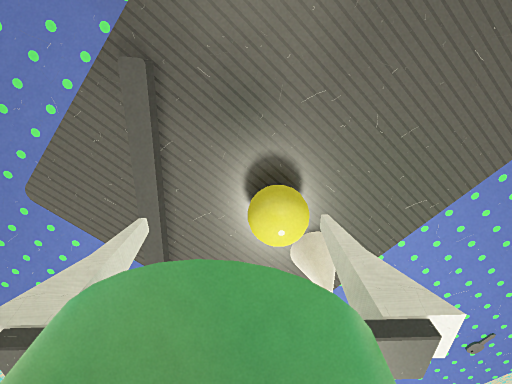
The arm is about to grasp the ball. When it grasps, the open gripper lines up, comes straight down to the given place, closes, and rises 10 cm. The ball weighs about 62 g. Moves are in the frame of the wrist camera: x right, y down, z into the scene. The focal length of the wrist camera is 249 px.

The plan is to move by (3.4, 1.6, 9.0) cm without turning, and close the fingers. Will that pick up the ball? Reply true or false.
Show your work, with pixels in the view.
Open fingertips: (232, 229) and (332, 227)
Their height above the table: 5.1 cm
Way in: clear.
The fingers overlap it by 0.7 cm from their tips.
They meet a corner or a slope.
That's too steep for friction to hold.
Answer: false

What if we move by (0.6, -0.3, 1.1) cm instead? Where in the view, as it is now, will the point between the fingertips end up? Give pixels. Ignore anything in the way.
(246, 214)

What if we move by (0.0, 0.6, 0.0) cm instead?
(234, 234)

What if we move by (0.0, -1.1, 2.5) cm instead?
(237, 199)

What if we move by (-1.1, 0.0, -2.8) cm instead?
(200, 231)
